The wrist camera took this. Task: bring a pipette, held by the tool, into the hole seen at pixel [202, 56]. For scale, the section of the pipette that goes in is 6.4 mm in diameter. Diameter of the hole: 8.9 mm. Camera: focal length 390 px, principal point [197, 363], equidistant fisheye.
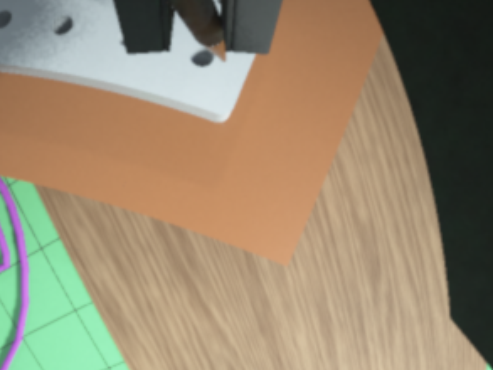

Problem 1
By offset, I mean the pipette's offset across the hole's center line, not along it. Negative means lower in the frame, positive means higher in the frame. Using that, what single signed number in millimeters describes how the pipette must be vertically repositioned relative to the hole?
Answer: +14.4 mm
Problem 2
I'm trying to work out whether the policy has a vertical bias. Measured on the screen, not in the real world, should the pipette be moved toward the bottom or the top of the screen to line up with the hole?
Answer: Top
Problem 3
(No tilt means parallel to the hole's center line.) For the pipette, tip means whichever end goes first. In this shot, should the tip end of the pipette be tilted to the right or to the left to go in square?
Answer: It should be tilted to the left.
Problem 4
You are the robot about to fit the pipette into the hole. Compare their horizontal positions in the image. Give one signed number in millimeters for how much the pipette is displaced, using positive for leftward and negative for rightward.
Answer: -5.4 mm
